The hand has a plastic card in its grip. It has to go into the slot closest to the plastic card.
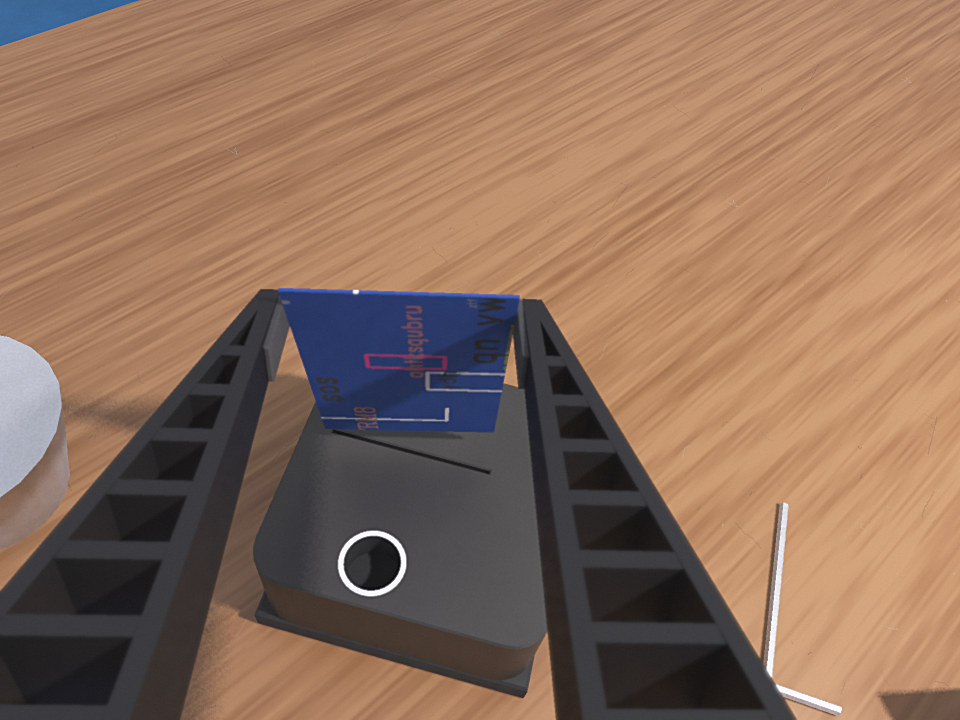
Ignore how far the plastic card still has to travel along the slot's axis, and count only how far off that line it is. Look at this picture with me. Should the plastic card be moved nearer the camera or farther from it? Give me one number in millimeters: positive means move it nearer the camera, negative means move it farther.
+1.1 mm
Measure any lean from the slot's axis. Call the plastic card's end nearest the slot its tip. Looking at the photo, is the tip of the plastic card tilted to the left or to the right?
To the right.
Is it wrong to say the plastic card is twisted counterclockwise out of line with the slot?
No
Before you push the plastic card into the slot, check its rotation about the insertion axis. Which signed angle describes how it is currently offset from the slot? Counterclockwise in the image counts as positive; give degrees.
+14°
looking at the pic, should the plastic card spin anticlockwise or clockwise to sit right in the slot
clockwise
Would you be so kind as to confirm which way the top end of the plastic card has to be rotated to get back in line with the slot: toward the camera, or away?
Away
